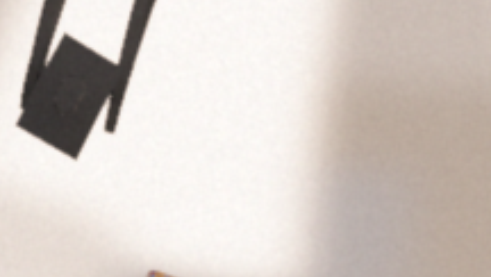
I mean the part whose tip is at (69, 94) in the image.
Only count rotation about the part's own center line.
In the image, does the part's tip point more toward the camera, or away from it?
Toward
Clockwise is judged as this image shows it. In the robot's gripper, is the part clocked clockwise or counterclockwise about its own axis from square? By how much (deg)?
Clockwise, 15 degrees
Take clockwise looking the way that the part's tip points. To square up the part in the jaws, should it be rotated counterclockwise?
No
